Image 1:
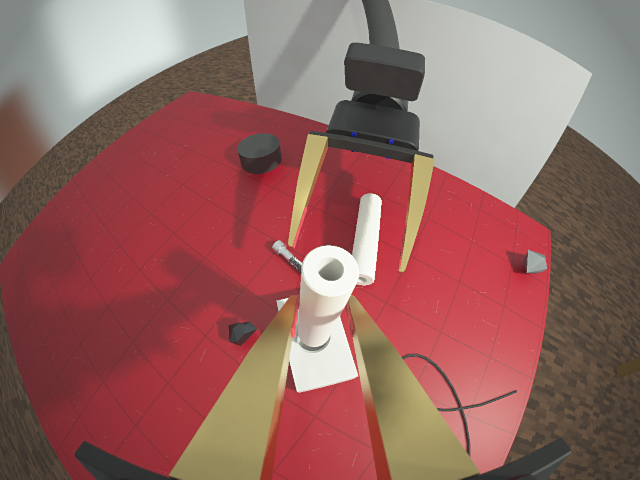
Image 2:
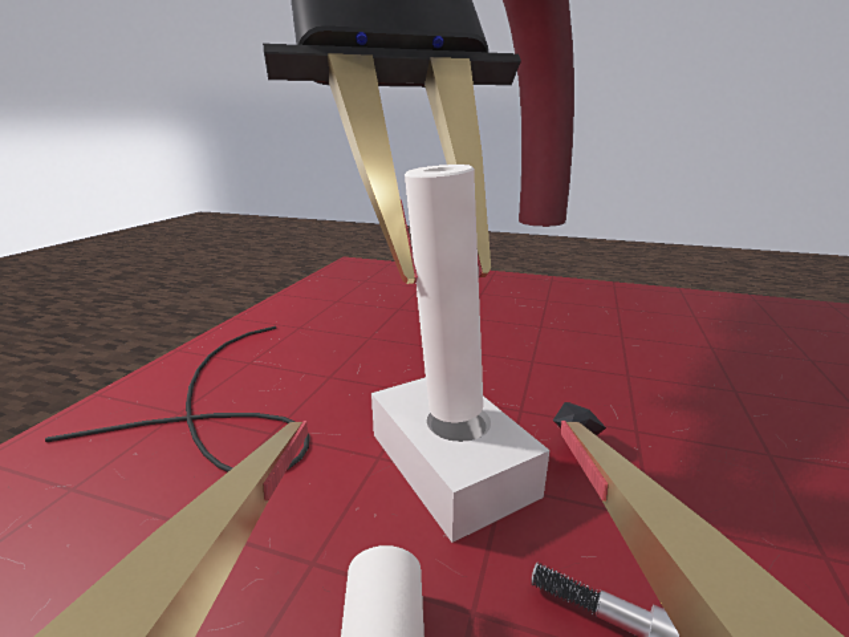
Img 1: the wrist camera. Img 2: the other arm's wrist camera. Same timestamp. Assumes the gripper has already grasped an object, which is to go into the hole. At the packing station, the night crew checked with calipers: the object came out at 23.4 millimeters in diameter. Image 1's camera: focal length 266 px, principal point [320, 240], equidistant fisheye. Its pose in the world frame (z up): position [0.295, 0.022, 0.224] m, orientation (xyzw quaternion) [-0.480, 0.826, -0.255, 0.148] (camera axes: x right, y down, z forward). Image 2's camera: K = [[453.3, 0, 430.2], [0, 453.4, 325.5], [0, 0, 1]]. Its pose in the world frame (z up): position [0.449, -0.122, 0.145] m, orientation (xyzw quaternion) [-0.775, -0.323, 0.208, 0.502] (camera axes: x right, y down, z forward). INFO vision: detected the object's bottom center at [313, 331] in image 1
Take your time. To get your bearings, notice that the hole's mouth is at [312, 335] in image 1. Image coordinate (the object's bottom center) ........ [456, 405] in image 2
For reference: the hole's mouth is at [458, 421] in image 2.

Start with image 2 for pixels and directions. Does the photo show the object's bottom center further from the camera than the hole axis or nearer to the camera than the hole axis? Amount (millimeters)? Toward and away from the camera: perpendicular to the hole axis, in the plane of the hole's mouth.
Nearer, 1 mm
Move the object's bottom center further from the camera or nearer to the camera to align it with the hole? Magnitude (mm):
Further, 1 mm
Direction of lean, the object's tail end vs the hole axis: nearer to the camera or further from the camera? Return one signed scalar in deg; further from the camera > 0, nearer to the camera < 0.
-2.1
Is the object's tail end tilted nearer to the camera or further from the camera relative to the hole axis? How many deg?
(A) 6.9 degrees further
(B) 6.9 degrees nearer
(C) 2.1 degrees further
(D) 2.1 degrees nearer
D
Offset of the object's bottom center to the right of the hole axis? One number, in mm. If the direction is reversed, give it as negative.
-1
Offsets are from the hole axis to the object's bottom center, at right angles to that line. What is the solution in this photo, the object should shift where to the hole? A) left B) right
B
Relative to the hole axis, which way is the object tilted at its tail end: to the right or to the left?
Left
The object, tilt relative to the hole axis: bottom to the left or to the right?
Right
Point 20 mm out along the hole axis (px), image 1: [311, 328]
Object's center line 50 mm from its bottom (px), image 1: [320, 308]
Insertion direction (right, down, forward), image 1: [0.00, 0.56, 0.83]
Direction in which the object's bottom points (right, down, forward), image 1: [-0.09, 0.57, 0.82]
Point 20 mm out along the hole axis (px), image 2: [459, 381]
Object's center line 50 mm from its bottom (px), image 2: [448, 297]
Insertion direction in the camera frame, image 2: [0.00, 0.91, 0.41]
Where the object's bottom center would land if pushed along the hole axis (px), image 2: [455, 422]
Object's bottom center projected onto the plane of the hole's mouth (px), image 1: [314, 334]
